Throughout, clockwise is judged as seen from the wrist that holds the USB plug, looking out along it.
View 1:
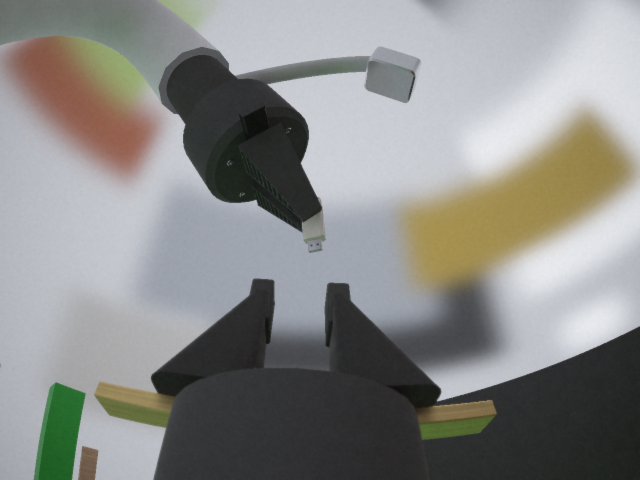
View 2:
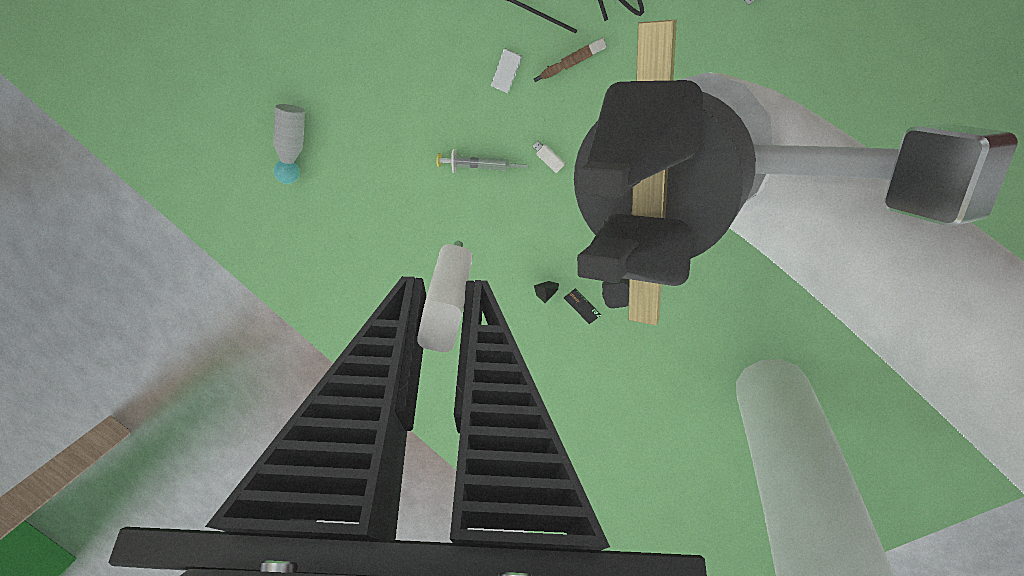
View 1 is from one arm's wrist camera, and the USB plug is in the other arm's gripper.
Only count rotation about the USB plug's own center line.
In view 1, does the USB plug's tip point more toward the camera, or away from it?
Toward

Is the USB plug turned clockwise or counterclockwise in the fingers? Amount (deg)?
11.6° clockwise

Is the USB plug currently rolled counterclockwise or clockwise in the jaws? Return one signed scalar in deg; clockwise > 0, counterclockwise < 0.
11.6
